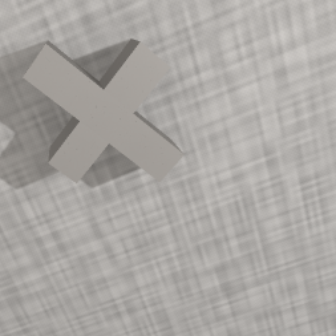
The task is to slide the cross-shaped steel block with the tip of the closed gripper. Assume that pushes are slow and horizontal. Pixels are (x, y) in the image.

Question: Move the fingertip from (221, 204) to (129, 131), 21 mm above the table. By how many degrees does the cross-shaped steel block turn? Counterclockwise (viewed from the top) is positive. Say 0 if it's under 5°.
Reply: 0
